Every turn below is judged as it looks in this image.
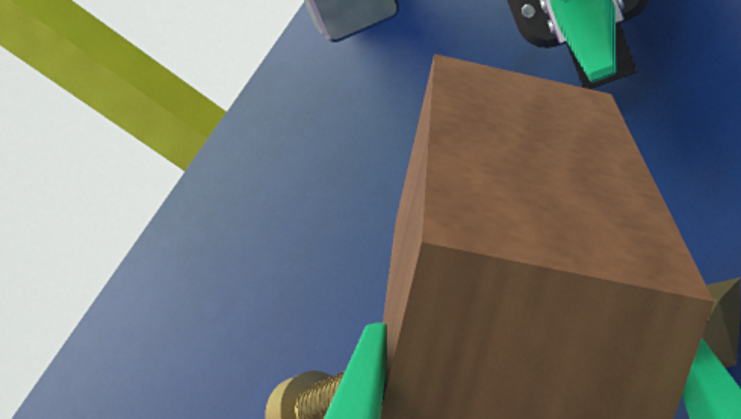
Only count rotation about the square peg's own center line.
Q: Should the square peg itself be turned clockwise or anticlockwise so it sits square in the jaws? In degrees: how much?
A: Anticlockwise, 12°
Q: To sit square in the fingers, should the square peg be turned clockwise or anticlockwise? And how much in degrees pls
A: Anticlockwise, 12°
